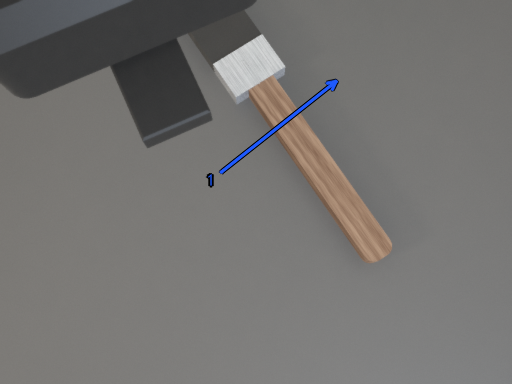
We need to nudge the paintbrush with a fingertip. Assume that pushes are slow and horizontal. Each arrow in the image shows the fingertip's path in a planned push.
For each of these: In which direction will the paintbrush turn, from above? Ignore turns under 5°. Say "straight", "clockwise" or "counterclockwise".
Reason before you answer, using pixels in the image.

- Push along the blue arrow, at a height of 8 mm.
Center of mass: [271, 101]
Path: [221, 172] to [336, 81]
Looking along the push, its line passes 16 mm right of the center of mass.
Pushing on the right turns it counterclockwise.
Answer: counterclockwise
